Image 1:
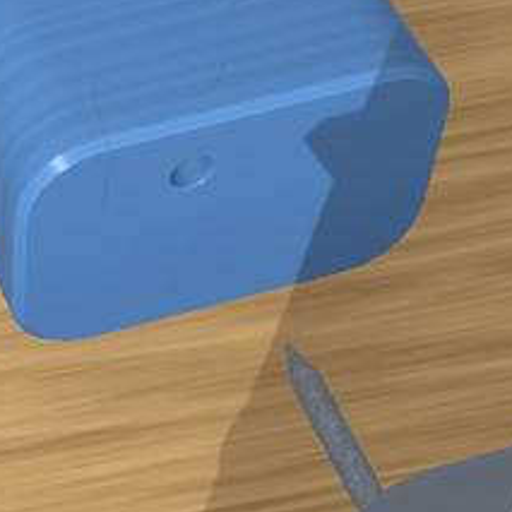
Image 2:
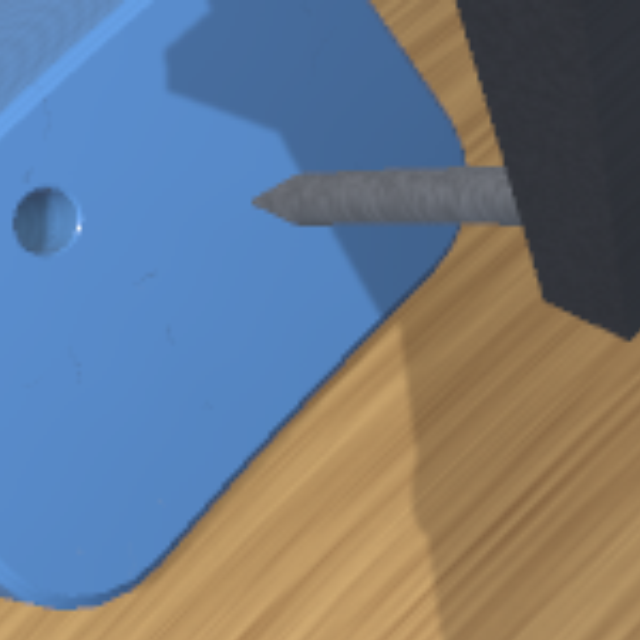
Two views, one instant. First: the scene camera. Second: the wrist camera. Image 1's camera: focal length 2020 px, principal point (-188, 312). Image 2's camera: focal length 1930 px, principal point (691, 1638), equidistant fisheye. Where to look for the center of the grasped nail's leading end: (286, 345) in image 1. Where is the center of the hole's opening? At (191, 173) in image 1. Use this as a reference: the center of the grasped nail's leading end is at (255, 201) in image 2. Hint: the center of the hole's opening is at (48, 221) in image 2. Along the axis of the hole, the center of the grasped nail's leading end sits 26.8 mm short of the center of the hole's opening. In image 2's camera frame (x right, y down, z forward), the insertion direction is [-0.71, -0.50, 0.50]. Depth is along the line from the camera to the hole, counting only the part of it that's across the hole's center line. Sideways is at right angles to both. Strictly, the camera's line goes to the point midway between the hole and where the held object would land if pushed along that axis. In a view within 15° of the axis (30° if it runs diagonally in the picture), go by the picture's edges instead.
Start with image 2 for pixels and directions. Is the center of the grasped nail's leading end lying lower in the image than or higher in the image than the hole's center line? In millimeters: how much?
0.0 mm
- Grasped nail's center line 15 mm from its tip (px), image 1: (345, 454)
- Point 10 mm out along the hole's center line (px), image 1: (225, 234)
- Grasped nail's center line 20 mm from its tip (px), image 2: (464, 195)
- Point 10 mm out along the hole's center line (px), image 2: (117, 213)
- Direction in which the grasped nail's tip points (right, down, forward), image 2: [-0.71, -0.51, 0.49]
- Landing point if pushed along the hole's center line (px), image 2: (48, 221)
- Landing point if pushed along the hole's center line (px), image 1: (191, 173)

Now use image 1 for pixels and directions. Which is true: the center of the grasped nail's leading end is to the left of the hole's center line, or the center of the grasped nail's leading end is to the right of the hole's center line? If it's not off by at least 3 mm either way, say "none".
none
